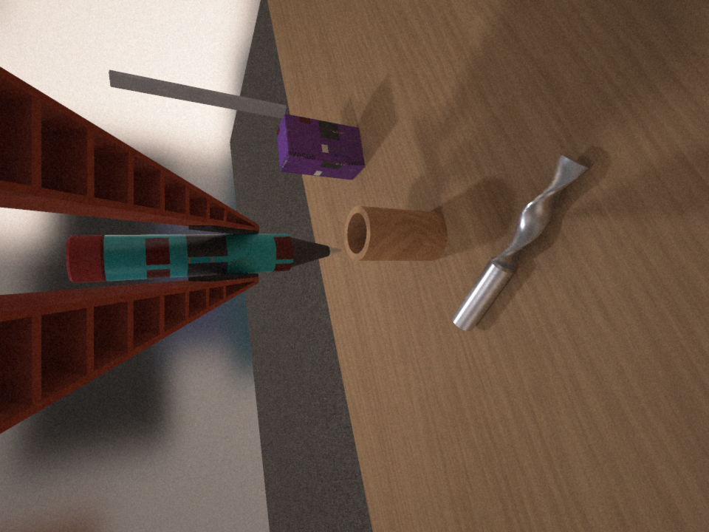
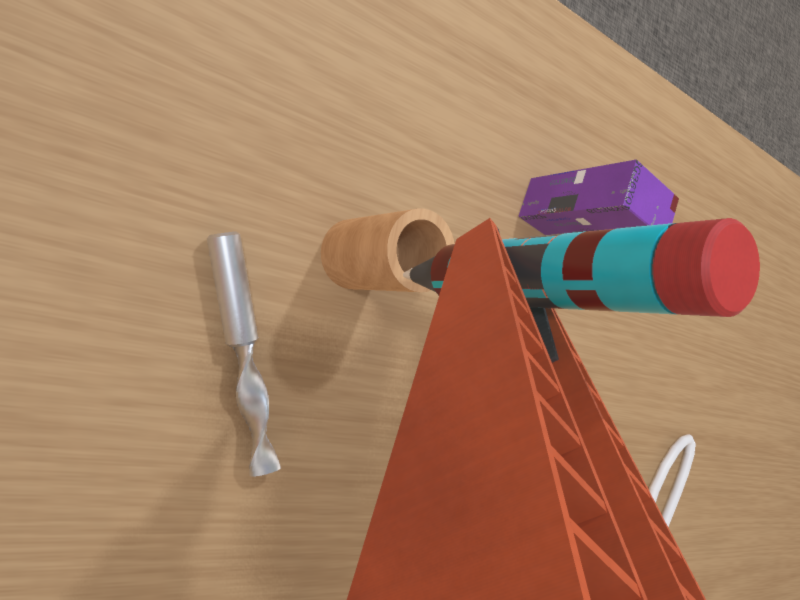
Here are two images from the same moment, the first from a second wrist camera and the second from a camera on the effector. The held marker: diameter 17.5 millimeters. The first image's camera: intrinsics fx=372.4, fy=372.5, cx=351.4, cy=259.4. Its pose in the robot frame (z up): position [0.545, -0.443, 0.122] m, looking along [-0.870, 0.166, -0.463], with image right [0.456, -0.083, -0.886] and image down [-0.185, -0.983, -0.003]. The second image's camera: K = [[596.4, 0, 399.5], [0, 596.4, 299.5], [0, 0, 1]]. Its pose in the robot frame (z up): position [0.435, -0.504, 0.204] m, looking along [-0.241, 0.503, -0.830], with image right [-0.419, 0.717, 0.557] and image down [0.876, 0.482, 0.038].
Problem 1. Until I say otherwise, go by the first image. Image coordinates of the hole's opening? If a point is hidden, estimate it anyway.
(356, 233)
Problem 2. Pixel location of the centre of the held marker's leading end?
(340, 250)
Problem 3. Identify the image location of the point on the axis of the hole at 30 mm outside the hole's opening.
(308, 231)
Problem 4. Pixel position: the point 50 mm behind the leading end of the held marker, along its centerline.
(239, 253)
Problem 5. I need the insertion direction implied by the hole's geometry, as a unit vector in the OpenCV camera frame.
[0.89, 0.00, 0.46]
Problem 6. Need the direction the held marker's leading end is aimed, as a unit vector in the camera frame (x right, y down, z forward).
[0.88, -0.04, 0.48]
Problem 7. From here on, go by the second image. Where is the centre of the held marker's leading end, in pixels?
(405, 274)
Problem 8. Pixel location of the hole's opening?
(422, 250)
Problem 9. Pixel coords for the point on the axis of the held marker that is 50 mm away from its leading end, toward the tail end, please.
(505, 272)
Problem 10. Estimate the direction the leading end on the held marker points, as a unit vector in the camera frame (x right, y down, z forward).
[-0.52, -0.02, 0.85]
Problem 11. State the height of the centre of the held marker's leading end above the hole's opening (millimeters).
20.9 mm
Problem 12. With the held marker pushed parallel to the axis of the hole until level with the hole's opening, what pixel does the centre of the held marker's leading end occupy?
(372, 274)
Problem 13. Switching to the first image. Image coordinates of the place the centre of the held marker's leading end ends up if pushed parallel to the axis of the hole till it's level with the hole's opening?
(375, 251)
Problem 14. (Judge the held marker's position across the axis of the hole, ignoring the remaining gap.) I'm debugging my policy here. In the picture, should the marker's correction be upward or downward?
Upward
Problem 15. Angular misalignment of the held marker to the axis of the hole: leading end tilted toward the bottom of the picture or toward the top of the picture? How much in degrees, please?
Up, 2.5°
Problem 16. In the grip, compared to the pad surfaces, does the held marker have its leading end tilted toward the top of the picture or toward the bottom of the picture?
Up
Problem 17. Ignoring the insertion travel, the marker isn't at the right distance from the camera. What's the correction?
Move it farther from the camera.
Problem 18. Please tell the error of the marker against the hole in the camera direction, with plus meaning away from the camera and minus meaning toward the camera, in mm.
-22.2 mm
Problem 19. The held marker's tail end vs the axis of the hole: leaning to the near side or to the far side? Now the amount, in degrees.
Near side, 1.2°
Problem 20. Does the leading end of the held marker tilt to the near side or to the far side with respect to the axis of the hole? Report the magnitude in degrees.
Far side, 1.2°
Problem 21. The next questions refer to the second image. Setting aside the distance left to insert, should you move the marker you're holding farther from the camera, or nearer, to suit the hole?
Farther
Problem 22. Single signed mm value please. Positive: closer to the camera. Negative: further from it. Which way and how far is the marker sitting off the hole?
22.6
